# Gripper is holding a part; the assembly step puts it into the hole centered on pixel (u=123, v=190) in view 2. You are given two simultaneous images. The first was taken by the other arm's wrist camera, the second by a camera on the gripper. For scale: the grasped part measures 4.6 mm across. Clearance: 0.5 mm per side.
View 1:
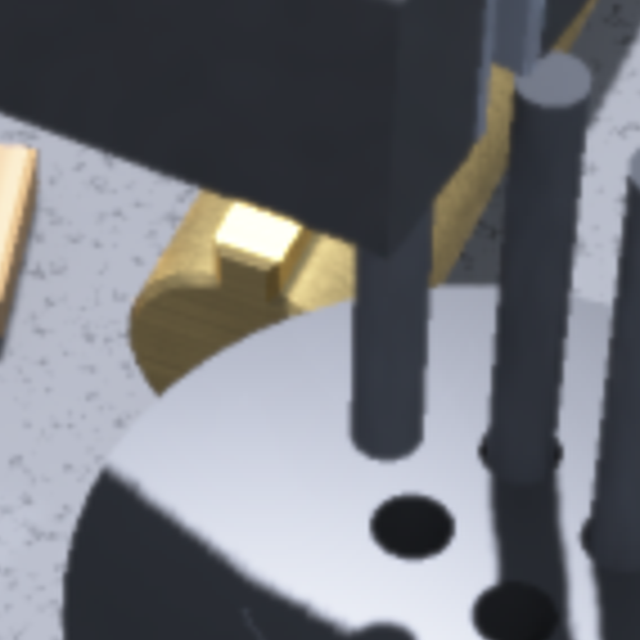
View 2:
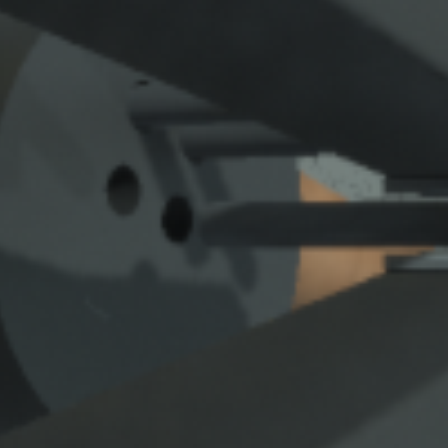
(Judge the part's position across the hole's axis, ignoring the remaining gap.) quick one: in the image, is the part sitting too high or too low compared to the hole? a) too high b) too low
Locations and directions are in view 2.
b
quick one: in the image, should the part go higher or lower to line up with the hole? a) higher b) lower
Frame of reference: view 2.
a
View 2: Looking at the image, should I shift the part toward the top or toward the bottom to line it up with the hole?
Shift it toward the top of the image.
